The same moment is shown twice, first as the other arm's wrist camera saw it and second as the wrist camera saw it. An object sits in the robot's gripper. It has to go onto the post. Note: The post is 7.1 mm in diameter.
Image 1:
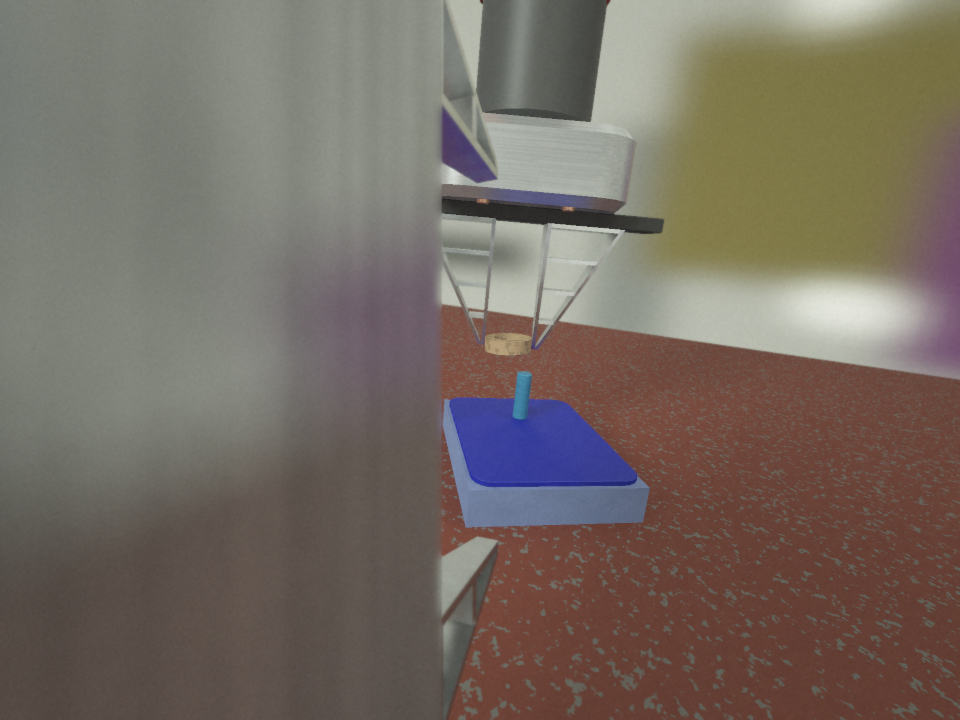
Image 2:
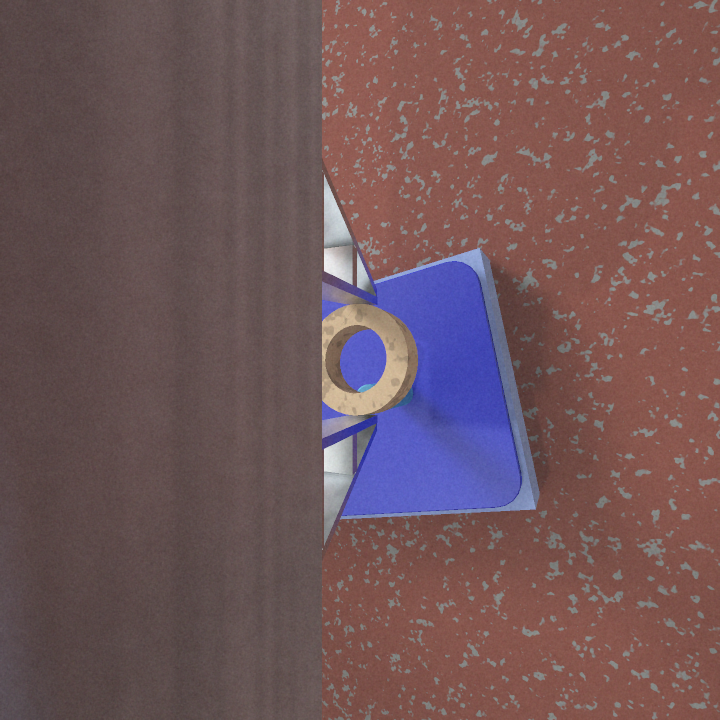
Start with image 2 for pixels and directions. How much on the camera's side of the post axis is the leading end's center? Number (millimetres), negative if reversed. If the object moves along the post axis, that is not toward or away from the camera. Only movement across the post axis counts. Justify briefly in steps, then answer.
Image 2: leading end at (368, 361), post at (367, 399)
Image 1: leading end at (507, 350), post at (524, 373)
Let g be the gap along the axis, d the offset away from image 2's camera, and s the offset downward in image 2
s ≈ -8.4 mm
In image 2 it looks -1.6 mm out along the axis: 0.43 g + 0.9 d + 0.09 s = -1.6
In image 1 it looks 9.8 mm out along the axis: 0.96 g - 0.27 d + 0.06 s = 9.8
Solving: g = 9.2 mm, d = -5.3 mm
=> 5.3
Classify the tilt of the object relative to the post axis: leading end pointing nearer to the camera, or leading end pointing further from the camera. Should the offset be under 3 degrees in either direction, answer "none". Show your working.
If it were straight, the object would be seen about 25° from end-on
It's seen about 25° from end-on
Its back end leans 25 - 25 = 0°
=> none
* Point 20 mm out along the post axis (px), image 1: (529, 331)
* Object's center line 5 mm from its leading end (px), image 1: (508, 340)
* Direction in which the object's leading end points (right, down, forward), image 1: [-0.02, 0.97, 0.25]
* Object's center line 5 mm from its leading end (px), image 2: (357, 359)
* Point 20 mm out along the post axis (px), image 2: (324, 408)
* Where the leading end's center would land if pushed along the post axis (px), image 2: (385, 361)
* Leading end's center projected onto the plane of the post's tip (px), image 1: (505, 368)
